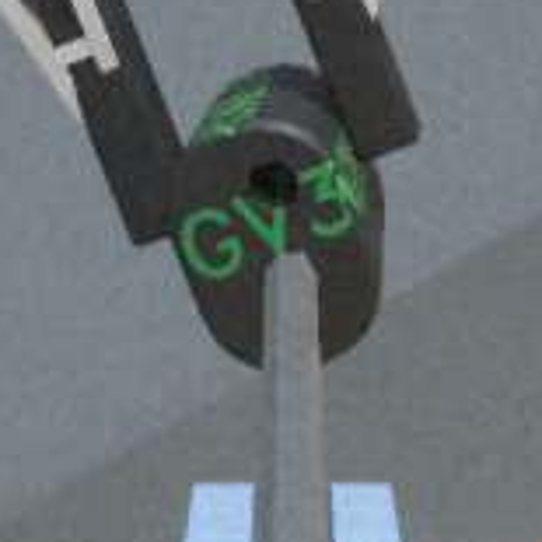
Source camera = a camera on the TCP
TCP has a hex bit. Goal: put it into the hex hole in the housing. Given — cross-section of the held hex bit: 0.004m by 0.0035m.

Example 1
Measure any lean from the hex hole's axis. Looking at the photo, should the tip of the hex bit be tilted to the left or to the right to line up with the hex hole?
To the right.

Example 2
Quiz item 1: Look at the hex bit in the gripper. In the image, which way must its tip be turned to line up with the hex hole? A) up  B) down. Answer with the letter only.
B

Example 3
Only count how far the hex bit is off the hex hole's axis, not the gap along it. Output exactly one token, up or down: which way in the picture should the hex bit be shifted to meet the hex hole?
up

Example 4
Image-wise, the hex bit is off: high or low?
Low

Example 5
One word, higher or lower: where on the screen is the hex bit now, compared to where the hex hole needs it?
lower

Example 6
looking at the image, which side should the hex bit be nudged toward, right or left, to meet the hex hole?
left

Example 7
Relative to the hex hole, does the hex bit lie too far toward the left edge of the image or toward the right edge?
It lies too far toward the right edge.

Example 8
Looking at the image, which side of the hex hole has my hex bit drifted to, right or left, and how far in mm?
Right, 2.3 mm

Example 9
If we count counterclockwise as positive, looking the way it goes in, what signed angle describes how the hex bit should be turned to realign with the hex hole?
22°
